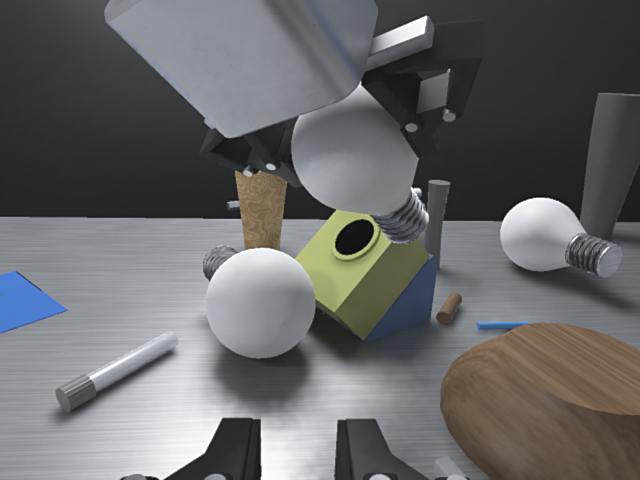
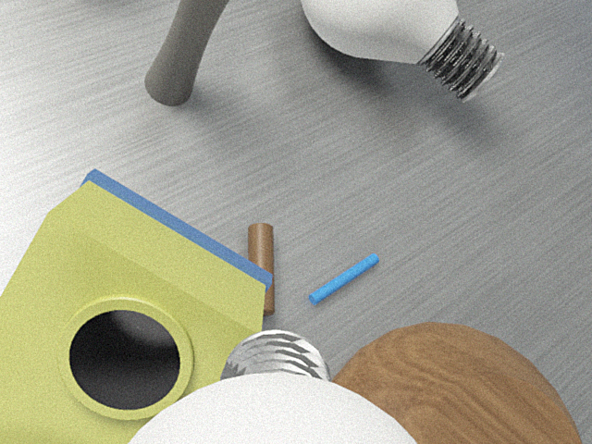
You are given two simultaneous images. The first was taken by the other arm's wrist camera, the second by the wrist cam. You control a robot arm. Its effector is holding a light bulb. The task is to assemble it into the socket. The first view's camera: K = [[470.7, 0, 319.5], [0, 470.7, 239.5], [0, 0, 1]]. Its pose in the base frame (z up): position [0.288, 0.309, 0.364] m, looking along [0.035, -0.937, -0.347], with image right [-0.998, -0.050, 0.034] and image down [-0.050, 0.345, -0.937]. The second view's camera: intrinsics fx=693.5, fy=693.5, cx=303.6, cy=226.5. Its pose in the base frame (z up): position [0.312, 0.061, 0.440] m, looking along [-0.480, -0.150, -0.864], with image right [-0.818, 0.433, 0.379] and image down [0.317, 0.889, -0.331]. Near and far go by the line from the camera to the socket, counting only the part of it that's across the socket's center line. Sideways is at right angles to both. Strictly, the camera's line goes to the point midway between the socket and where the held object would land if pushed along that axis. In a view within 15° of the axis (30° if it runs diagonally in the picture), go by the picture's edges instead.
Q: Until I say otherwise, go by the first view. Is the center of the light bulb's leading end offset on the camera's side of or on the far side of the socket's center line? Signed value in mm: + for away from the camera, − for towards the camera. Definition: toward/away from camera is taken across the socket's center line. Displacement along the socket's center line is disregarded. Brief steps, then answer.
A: The first view: leading end at (407, 226), socket at (354, 236)
The second view: leading end at (276, 376), socket at (124, 361)
Let g be the gap along the axis, d the offset away from the first view's camera, and s the offset to the right in the first view
s ≈ 27.6 mm
In the first view it looks -13.8 mm out along the axis: 0.76 g + 0.65 d - 0.04 s = -13.8
In the second view it looks 33.4 mm across the axis (right is positive): -0.9 d + 0.44 s = 33.4
Solving: g = 3.5 mm, d = -23.6 mm
Final answer: -23.6
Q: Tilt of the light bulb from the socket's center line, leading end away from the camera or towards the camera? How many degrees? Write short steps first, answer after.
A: Leading end at (407, 226)
50 mm back along its center line: (364, 163)
If it were straight, that would be at (364, 162)
The difference has a component of 0.6 px towards the camera
At about 1.19 px/mm, that's 0.6 / 1.19 = 0.5 mm
Its tail end leans asin(0.5 / 50) = 1° that way, so its leading end points away from the camera
Final answer: Away, 1°
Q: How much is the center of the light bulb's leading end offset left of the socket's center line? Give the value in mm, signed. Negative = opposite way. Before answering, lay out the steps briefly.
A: Leading end at (407, 226), socket at (354, 236)
Gap along the axis ≈ 3.6 mm
Pushed straight in, it lands at (410, 230)
Its miss has a component of 48.8 px right
Scale that way ≈ 1.77 px/mm
Offset = 48.8 / 1.77 = 27.6 mm
Final answer: -27.6
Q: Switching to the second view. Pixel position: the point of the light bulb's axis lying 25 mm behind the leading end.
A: (274, 437)
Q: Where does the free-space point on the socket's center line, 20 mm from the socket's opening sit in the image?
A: (103, 405)
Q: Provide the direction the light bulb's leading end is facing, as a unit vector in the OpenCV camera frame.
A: [-0.03, -0.29, 0.96]
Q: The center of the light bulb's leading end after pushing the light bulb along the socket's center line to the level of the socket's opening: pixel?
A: (276, 369)
